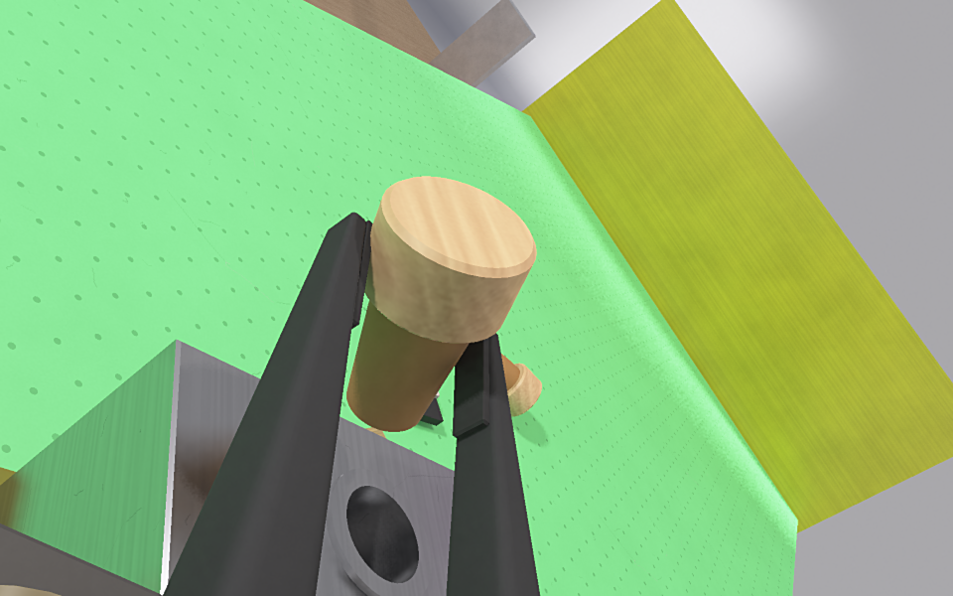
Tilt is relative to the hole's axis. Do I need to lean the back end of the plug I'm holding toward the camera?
No.

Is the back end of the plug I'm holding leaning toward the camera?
Yes.

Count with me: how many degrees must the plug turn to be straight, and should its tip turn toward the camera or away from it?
20 degrees, toward the camera.

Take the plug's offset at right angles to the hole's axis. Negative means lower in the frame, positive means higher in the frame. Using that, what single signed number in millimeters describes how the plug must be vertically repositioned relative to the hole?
-19.2 mm

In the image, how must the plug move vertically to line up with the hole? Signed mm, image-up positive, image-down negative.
-19.2 mm

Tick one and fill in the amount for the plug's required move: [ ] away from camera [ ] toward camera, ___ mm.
Toward camera, 2.5 mm

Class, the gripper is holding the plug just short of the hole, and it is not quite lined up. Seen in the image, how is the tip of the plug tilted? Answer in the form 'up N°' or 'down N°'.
down 22°

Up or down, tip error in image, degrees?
Down 22°

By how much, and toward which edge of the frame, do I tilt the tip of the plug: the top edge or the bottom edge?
22° toward the top edge
